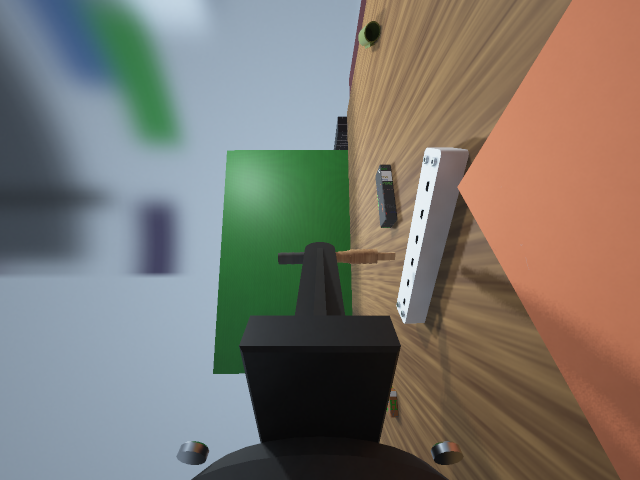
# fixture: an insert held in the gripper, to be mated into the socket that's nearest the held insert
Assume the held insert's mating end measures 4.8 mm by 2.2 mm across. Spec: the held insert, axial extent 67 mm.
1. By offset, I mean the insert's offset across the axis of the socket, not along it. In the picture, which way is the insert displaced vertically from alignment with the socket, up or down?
Up
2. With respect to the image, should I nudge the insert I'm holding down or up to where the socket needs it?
down
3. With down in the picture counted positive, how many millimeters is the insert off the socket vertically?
-4 mm
